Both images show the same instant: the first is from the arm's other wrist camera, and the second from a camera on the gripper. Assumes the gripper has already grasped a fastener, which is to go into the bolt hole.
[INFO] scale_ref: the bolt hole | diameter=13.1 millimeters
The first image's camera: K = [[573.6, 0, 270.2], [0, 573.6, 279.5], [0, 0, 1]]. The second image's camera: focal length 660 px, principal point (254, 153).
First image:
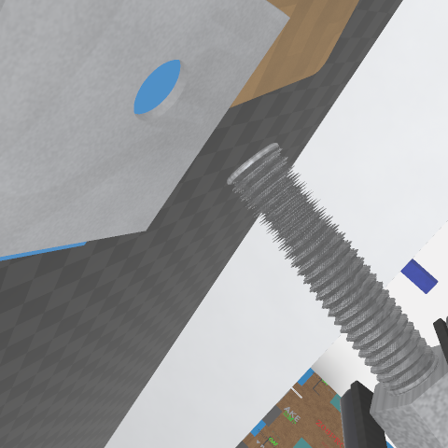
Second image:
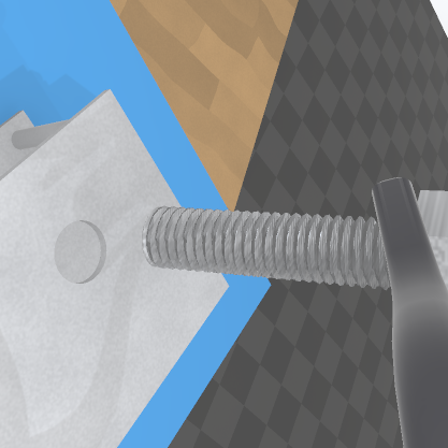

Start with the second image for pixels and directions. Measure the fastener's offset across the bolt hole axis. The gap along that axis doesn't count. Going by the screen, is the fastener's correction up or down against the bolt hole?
The correction is down on the screen.
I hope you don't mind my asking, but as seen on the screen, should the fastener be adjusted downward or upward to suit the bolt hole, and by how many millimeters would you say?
Downward, 2.9 mm
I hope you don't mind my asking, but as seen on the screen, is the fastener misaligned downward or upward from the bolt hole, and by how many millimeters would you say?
Upward, 2.9 mm
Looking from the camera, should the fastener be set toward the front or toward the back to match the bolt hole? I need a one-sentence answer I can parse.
It should be set toward the front.
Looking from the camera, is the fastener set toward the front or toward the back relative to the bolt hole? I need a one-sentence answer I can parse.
It is set toward the back.
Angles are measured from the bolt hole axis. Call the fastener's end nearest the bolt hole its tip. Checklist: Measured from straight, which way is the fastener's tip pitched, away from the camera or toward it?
The tip is pitched 16° toward the camera.
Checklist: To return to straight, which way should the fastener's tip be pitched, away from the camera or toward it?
The tip should be pitched 16° away from the camera.
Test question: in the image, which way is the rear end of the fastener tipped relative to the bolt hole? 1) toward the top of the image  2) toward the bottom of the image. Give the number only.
2
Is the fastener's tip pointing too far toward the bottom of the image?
No
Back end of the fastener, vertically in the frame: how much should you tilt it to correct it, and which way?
4°, up
